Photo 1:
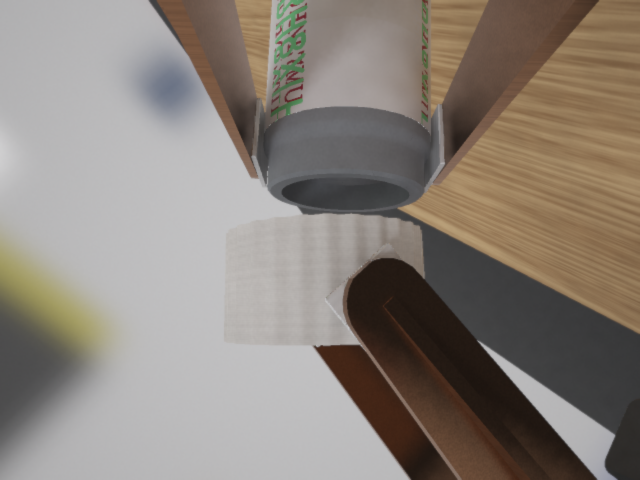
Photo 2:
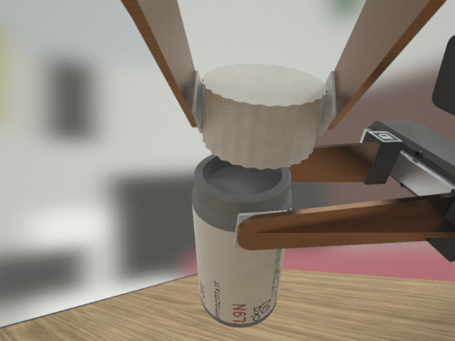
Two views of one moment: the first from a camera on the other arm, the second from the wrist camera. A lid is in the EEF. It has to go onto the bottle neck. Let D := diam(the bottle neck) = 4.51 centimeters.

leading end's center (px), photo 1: x=323, y=236
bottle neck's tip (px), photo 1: x=344, y=196
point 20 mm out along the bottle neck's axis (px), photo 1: x=342, y=264
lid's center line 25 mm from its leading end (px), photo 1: x=325, y=332
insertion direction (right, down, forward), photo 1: [0.04, -0.99, 0.15]
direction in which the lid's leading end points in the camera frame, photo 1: [-0.02, -0.98, 0.18]
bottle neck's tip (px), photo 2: x=242, y=170
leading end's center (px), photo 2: x=257, y=137
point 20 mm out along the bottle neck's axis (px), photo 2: x=243, y=131
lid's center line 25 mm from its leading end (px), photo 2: x=263, y=84
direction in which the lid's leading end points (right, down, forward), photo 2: [-0.04, 0.81, 0.58]
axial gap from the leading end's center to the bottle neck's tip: 0.0134 m
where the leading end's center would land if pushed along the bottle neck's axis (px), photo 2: x=255, y=162
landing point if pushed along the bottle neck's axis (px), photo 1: x=325, y=187
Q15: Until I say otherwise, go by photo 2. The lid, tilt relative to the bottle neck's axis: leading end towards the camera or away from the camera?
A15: away
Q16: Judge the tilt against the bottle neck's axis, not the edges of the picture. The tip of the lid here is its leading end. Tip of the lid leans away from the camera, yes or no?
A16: Yes
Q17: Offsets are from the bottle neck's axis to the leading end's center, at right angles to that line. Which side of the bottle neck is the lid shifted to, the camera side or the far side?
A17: The far side, 8.0 mm.
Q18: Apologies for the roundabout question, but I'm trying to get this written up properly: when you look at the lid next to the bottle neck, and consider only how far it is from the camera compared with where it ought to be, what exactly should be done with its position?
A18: Move it closer to the camera
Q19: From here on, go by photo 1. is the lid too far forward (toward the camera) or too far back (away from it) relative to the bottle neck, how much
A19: too far forward, 8.6 mm
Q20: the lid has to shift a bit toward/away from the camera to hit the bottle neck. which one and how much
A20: away, 8.6 mm
